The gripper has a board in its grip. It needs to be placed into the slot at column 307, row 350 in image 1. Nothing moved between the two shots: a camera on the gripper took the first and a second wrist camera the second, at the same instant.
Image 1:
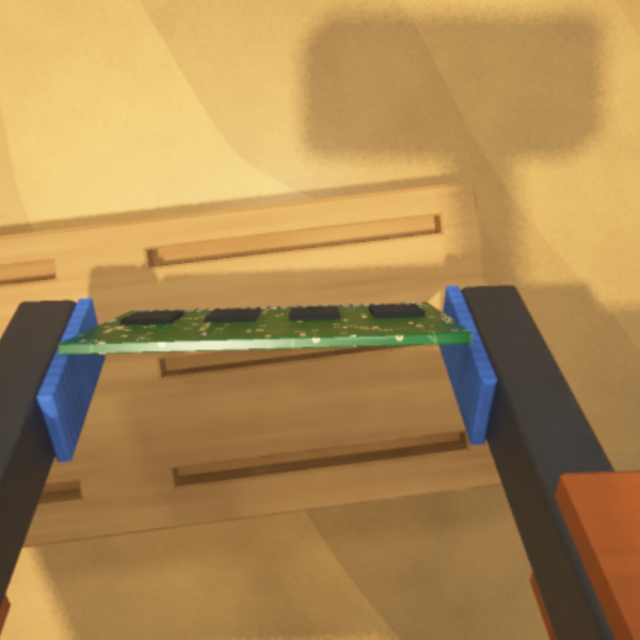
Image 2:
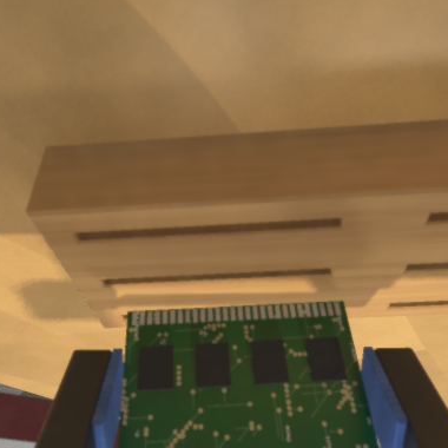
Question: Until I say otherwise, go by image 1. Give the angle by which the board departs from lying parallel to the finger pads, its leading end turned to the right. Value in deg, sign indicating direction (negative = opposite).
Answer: 3

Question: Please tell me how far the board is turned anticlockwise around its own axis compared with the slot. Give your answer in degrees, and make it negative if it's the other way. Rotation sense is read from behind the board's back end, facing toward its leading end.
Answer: -5

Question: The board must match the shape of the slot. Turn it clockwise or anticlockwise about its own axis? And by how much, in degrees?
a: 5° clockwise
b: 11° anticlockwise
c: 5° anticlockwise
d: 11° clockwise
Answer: c

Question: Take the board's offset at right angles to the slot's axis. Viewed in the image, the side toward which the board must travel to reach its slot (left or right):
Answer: Right

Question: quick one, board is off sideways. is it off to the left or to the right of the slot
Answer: to the left

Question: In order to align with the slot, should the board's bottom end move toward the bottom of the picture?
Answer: Yes

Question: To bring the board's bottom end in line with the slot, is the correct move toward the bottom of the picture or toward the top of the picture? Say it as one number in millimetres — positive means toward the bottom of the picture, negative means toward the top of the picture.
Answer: 8.8

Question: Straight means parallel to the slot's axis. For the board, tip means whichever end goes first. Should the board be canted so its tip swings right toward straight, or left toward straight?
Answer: Left

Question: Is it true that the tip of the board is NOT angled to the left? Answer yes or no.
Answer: yes

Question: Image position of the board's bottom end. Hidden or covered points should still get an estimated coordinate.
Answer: [279, 310]

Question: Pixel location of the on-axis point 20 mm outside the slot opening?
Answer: [311, 374]

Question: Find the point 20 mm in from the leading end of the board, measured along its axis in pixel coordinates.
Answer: [272, 325]

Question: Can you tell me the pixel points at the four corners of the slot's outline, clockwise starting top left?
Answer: [158, 359], [453, 323], [455, 341], [160, 377]

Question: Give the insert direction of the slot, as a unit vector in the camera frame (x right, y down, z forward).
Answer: [-0.03, 0.00, 1.00]

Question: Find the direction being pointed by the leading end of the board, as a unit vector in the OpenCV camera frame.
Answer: [0.01, 0.01, 1.00]

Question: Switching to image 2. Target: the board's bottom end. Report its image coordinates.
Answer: [236, 306]

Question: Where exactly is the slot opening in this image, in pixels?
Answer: [215, 278]

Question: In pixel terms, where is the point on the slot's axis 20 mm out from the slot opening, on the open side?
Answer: [216, 356]

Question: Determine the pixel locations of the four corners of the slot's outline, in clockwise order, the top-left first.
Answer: [100, 280], [333, 269], [331, 275], [104, 286]

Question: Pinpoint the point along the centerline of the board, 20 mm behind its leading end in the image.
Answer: [242, 385]

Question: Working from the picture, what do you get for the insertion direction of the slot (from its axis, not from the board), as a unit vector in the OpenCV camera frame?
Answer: [0.00, -0.76, 0.66]

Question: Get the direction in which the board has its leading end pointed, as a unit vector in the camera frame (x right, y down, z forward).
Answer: [-0.05, -0.76, 0.65]

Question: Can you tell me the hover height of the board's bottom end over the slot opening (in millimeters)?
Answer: 3.9 mm

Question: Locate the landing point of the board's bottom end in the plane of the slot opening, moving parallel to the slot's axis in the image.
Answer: [235, 293]

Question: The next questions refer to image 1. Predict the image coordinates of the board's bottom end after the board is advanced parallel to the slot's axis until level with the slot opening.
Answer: [279, 307]
